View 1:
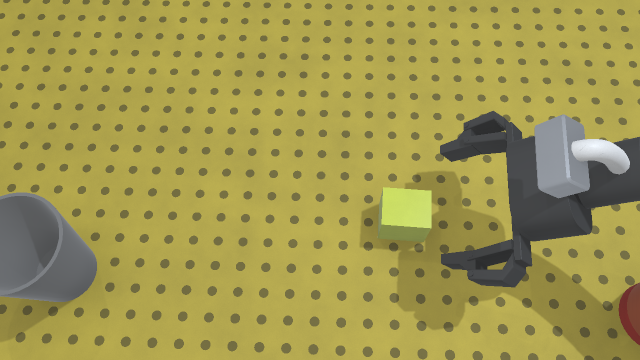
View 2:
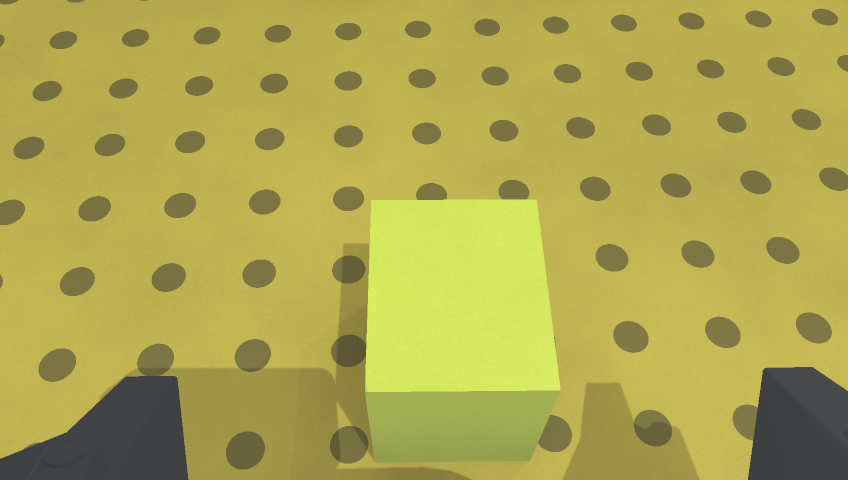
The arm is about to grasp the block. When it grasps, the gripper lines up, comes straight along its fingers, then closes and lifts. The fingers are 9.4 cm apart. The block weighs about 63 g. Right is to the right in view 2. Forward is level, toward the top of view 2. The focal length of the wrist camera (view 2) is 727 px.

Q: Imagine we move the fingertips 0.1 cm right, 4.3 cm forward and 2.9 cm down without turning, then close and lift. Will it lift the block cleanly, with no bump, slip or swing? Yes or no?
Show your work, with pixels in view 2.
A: Open fingertips: (254, 295) and (662, 290)
Their height above the table: 2.5 cm
Way in: clear.
The fingers overlap it by 3.5 cm from their tips.
Width at the pads: 3.7 cm
Once gripped, the pads press on it head-on.
Weight: about 63 g
Center of mass: (453, 335)
The pads can hold that.
Answer: Yes
